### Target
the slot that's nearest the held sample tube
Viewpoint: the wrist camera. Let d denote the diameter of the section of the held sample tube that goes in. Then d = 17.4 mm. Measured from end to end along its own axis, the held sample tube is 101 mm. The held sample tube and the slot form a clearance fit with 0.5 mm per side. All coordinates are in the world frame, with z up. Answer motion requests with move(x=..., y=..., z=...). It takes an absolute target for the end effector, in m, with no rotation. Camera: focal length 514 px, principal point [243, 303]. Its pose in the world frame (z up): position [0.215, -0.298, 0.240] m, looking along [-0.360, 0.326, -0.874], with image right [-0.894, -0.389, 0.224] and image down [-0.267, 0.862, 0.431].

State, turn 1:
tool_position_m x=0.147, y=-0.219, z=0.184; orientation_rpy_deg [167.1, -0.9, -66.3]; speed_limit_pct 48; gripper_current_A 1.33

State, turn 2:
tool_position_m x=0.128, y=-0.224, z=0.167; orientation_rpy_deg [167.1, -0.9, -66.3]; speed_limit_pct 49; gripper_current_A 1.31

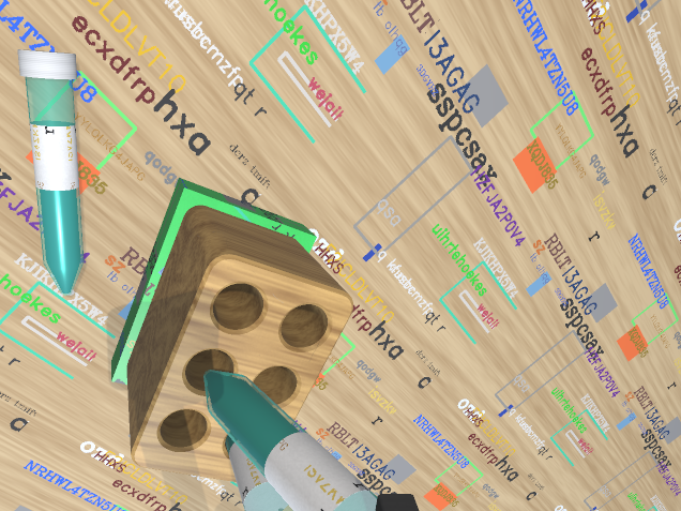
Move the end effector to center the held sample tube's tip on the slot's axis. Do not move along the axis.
move(x=0.126, y=-0.223, z=0.167)
